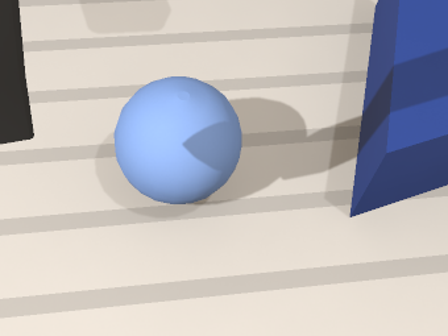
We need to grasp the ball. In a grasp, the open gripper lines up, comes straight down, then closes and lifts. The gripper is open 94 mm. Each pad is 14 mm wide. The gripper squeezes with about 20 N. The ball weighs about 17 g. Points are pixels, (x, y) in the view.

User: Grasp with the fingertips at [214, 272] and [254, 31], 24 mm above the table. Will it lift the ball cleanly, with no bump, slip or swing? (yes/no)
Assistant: no
